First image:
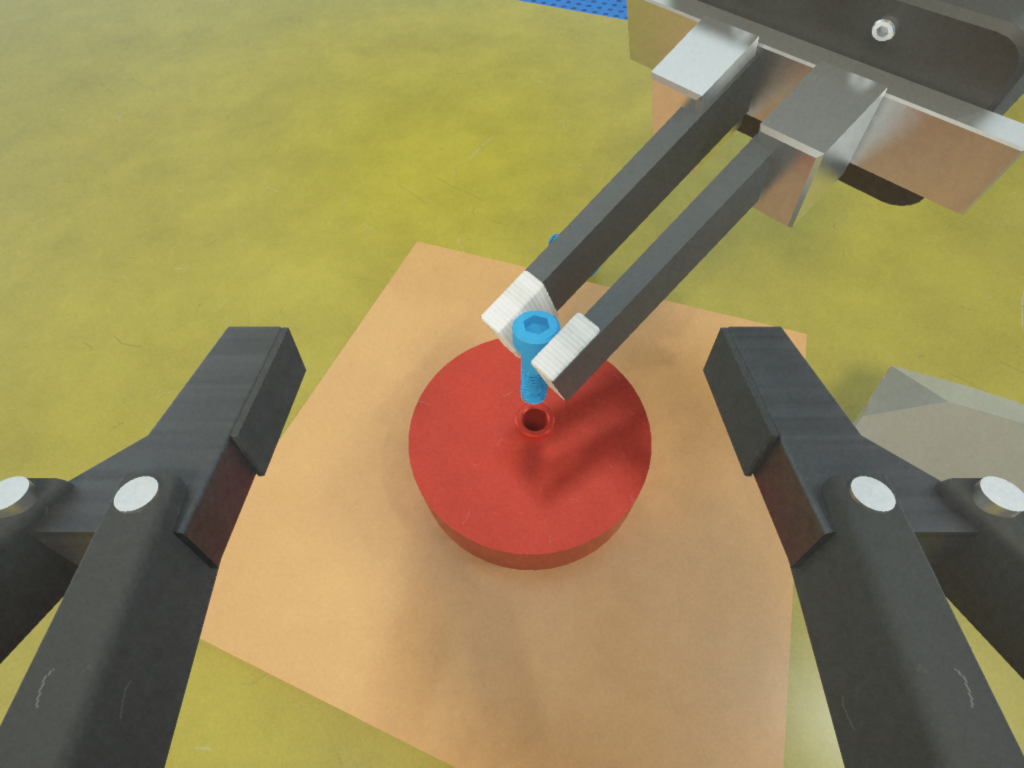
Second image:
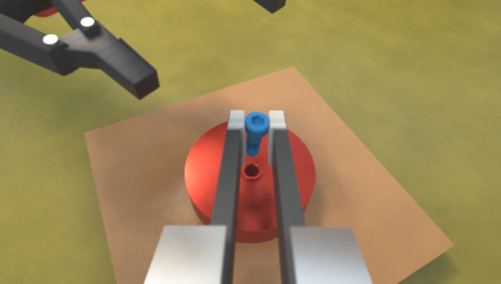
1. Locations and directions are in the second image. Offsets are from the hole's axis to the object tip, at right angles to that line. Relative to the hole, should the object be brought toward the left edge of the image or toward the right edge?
It should be brought toward the right edge.

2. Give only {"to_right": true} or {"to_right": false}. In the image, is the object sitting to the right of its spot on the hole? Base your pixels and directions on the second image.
{"to_right": false}

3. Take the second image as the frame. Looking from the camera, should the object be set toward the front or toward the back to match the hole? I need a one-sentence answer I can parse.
It should be set toward the front.

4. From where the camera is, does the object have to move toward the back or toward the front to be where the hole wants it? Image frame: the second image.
front

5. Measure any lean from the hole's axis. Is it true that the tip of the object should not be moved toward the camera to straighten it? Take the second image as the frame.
No

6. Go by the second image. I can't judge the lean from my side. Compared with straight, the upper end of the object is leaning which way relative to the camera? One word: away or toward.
toward

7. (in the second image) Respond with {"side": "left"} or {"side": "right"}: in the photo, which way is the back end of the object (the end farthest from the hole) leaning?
{"side": "right"}

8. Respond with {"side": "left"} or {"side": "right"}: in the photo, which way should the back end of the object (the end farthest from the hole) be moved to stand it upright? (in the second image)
{"side": "left"}
